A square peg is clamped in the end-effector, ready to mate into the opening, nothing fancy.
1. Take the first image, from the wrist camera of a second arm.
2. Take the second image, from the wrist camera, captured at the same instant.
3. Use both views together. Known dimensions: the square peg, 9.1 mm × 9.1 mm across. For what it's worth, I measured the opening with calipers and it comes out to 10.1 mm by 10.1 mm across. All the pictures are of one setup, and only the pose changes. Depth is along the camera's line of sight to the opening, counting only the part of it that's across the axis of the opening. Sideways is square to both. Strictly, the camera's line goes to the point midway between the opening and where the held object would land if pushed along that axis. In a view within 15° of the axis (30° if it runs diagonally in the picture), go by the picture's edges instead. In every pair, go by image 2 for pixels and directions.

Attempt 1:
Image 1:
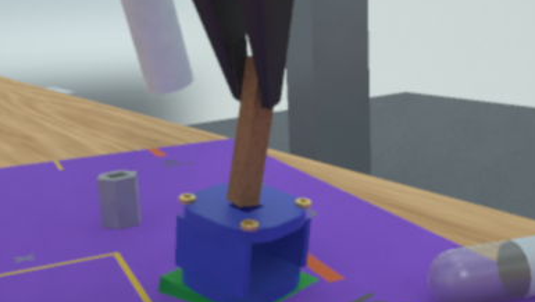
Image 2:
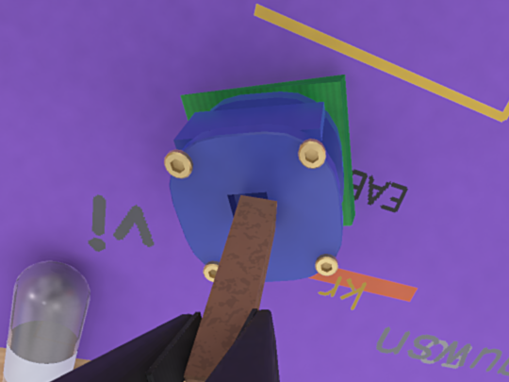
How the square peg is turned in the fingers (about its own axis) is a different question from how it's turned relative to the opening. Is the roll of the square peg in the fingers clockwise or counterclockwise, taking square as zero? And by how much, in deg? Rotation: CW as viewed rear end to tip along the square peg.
clockwise, 15 degrees
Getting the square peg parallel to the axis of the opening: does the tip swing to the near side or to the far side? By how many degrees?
far side, 6 degrees
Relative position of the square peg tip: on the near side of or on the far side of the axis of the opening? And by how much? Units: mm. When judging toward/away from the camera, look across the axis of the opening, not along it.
near side, 1 mm
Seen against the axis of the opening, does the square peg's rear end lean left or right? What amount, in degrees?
right, 2 degrees
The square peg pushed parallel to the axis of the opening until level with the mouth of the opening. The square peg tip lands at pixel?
[259, 211]

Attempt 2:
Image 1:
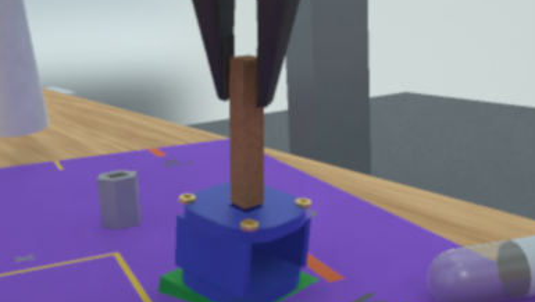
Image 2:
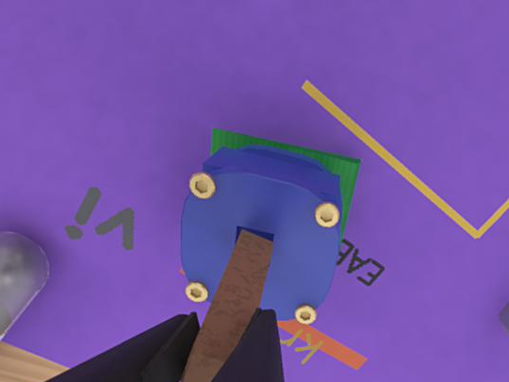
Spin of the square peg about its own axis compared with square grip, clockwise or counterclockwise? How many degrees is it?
clockwise, 30 degrees
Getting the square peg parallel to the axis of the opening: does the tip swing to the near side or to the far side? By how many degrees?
near side, 3 degrees
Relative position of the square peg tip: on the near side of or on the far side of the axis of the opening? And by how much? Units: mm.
0 mm
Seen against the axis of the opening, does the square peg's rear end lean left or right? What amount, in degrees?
right, 3 degrees
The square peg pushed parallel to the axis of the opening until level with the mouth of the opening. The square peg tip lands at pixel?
[253, 248]

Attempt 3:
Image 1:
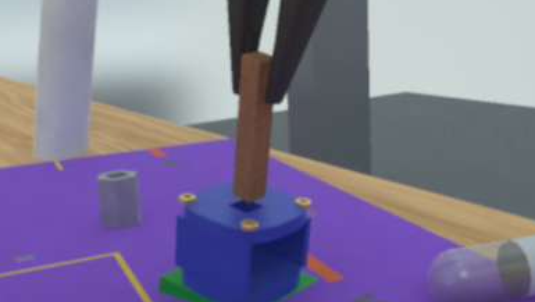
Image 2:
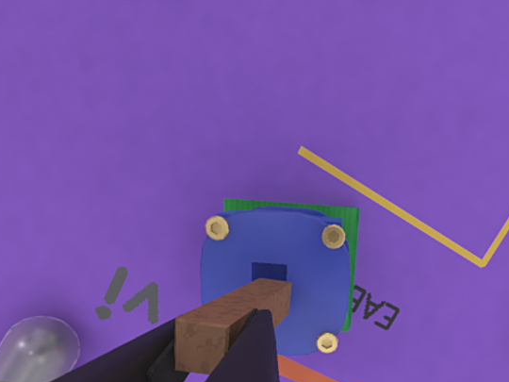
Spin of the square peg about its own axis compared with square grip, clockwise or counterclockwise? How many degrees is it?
clockwise, 11 degrees
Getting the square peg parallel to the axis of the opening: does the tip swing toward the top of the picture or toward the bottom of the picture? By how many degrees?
up, 4 degrees
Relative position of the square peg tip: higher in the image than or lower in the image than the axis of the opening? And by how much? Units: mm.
lower, 4 mm
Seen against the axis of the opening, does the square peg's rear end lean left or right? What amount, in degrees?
left, 4 degrees
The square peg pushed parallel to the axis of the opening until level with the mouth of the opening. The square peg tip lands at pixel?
[276, 293]

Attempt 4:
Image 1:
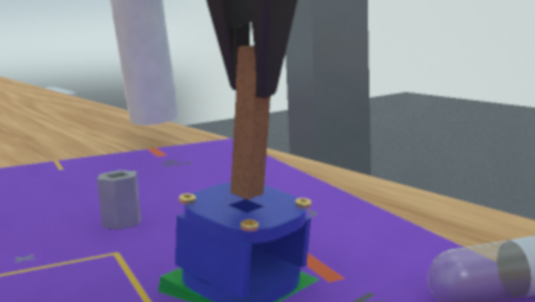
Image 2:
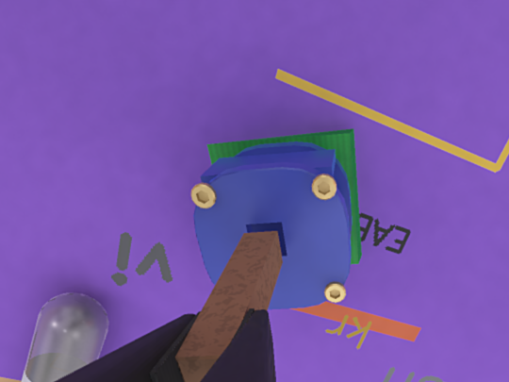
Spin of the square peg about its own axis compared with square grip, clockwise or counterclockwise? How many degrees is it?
0 degrees
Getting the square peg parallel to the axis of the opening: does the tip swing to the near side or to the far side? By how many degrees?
0 degrees
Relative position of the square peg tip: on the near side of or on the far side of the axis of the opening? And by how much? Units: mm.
0 mm
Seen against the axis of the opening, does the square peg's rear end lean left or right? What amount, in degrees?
0 degrees
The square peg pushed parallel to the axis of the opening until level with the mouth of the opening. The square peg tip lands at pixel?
[266, 240]
